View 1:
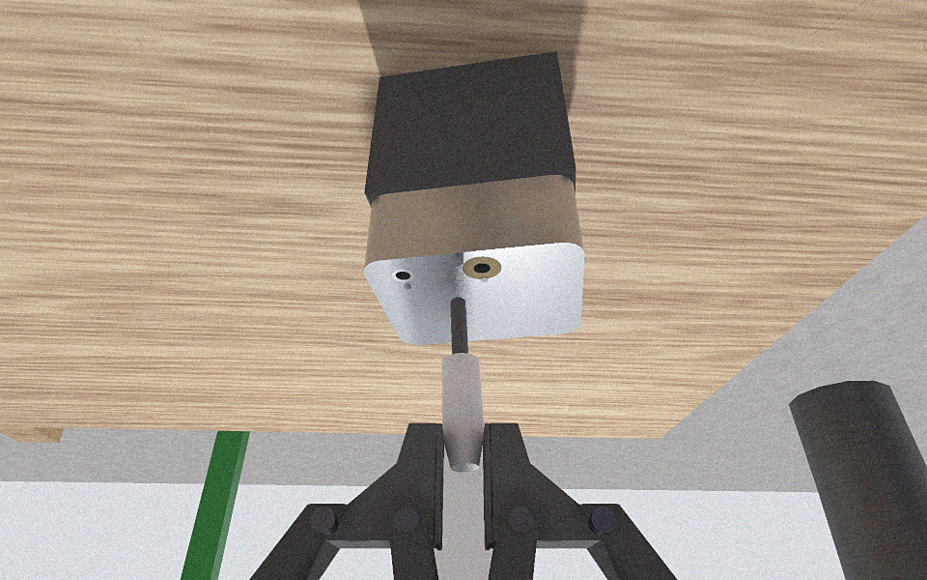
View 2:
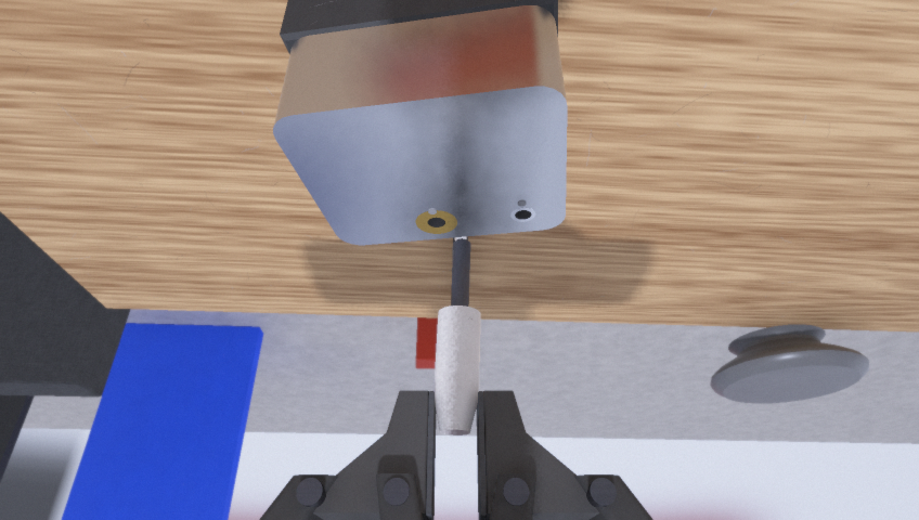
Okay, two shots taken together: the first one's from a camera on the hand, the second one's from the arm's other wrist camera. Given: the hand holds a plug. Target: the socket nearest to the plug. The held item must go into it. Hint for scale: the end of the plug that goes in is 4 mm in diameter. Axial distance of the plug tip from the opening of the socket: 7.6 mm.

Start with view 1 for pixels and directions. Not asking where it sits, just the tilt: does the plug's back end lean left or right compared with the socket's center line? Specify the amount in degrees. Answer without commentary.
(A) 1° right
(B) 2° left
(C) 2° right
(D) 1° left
C
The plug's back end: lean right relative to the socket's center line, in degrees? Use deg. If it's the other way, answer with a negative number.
2
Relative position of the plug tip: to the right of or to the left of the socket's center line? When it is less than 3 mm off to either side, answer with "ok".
Left
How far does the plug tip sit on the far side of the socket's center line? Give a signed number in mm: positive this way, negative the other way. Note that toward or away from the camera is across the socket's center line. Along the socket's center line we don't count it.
3
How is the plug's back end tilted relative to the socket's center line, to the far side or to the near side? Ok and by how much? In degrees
3° to the near side
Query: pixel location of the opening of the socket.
[481, 268]
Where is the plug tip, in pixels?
[457, 300]
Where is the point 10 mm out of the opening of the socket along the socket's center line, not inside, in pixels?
[482, 300]
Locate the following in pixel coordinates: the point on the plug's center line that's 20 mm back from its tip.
[460, 370]
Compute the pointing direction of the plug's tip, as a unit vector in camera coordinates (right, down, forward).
[-0.04, -0.81, 0.58]
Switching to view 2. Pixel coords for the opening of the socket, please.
[436, 222]
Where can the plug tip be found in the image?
[462, 241]
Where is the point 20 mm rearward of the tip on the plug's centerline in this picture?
[459, 322]
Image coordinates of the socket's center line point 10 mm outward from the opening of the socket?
[435, 257]
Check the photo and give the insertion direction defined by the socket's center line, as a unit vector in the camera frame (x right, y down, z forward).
[0.00, -0.86, 0.51]
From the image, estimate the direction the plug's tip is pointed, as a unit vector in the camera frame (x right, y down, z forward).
[0.04, -0.88, 0.47]
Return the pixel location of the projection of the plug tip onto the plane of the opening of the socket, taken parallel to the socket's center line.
[462, 214]
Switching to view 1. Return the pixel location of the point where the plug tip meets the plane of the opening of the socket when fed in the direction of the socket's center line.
[458, 275]
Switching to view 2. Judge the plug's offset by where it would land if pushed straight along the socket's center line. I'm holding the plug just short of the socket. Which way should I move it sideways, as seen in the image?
Left.
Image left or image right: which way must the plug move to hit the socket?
Image left
